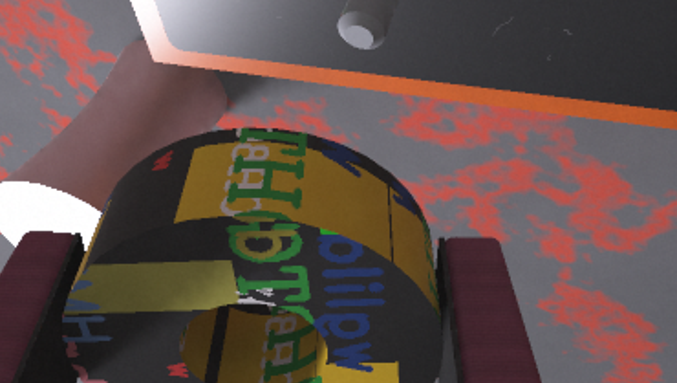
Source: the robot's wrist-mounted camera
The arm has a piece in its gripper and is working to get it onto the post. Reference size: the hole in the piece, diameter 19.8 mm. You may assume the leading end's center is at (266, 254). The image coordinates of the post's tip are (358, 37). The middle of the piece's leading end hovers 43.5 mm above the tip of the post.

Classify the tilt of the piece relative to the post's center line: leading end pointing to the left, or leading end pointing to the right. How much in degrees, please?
13° left
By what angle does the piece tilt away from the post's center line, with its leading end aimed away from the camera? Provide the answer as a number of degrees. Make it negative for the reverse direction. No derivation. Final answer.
13
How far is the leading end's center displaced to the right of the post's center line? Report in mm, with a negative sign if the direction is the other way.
-0.5
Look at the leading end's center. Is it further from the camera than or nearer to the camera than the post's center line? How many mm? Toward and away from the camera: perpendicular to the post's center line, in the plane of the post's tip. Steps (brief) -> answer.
Leading end at (266, 254), post at (358, 37)
Gap along the axis ≈ 43.5 mm
Pushed straight on, it lands at (347, 58)
Its miss has a component of 24.5 px further from the camera
Scale that way ≈ 3.55 px/mm
Offset = 24.5 / 3.55 = 6.9 mm
Answer: 6.9 mm further
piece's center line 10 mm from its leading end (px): (258, 314)
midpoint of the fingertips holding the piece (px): (262, 276)
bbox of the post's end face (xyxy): [344, 25, 373, 48]
